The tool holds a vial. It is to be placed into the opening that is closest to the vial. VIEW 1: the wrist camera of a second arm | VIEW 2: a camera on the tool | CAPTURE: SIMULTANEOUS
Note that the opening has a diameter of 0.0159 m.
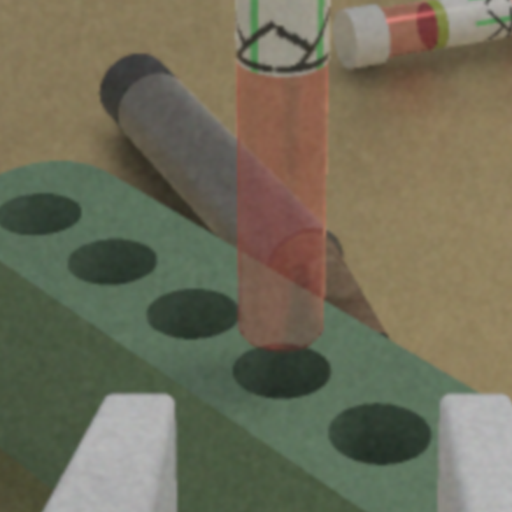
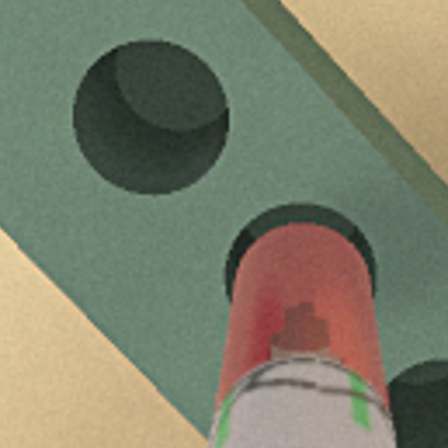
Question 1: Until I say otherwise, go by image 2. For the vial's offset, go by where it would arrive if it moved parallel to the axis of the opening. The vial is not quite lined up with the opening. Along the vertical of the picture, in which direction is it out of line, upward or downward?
Upward
